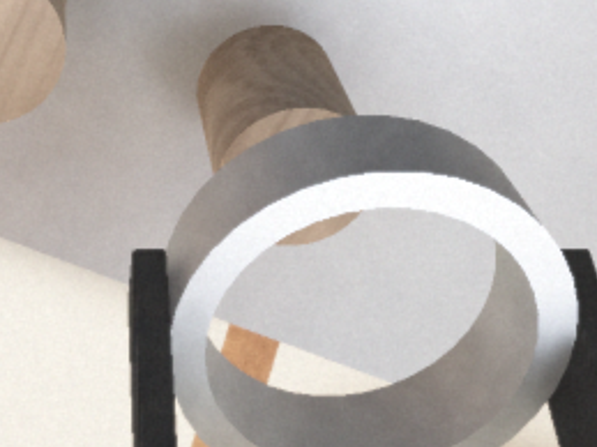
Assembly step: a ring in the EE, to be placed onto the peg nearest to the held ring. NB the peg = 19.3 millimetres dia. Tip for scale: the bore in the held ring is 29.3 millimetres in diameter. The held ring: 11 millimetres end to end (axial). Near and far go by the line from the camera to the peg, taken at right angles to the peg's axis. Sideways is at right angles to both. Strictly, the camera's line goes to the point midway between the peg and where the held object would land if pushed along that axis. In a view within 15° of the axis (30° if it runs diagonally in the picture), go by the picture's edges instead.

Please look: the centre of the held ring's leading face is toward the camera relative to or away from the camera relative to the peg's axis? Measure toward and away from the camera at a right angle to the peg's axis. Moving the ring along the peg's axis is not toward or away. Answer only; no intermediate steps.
Toward

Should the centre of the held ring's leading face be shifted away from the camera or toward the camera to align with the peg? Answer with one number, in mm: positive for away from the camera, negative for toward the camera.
+3.8
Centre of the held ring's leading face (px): (343, 279)
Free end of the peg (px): (296, 179)
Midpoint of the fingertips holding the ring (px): (349, 277)
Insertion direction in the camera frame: [0.00, -0.53, 0.85]
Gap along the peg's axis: 26.1 mm
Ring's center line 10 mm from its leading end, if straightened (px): (367, 344)
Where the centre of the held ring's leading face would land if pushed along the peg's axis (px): (296, 151)
